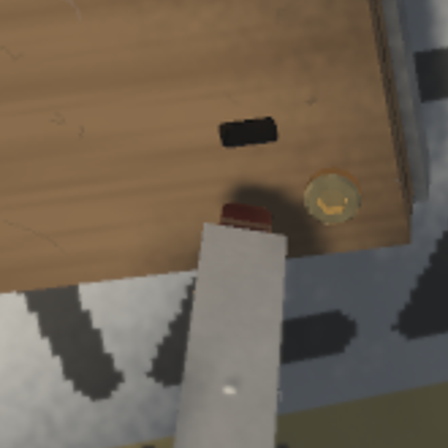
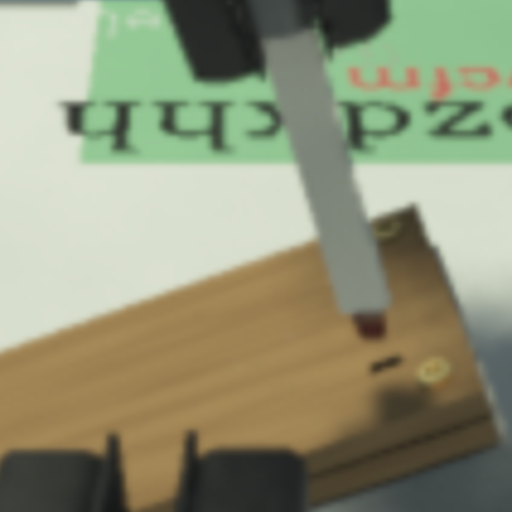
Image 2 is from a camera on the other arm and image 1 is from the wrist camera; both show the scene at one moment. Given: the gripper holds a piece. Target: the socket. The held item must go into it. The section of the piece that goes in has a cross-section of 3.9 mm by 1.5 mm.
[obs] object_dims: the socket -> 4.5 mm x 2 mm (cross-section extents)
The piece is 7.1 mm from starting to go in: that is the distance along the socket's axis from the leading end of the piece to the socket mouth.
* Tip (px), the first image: (246,210)
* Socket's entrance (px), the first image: (248,132)
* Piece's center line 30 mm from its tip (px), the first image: (225,424)
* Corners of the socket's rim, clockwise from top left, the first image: (217,124), (273,117), (278,140), (223,147)
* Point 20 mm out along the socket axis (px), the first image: (221,261)
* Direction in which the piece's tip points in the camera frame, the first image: [-0.02, -0.62, 0.79]
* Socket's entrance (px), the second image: (385,364)
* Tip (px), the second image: (374,337)
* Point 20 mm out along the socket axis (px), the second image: (342,245)
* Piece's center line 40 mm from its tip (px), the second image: (294,60)
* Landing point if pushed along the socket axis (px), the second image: (389,378)
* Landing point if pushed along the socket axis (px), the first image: (255,167)
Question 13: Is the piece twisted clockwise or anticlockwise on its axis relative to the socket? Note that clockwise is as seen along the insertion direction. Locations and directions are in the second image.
Clockwise
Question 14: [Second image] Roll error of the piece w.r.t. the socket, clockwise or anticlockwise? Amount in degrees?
Clockwise, 19.6°
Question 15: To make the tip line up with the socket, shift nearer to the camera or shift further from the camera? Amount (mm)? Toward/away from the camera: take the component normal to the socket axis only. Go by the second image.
Further, 3.0 mm
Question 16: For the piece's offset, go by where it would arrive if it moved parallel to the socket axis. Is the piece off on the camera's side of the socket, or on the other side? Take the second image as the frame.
the camera's side
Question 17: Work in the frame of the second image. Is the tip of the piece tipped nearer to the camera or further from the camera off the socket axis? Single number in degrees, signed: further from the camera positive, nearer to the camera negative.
-1.1
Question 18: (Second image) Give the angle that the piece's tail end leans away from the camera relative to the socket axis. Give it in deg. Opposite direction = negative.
1.1
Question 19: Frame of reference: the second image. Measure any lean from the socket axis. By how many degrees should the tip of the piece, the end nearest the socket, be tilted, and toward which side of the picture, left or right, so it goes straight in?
3.2° to the right
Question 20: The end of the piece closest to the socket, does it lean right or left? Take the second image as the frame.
It leans left.
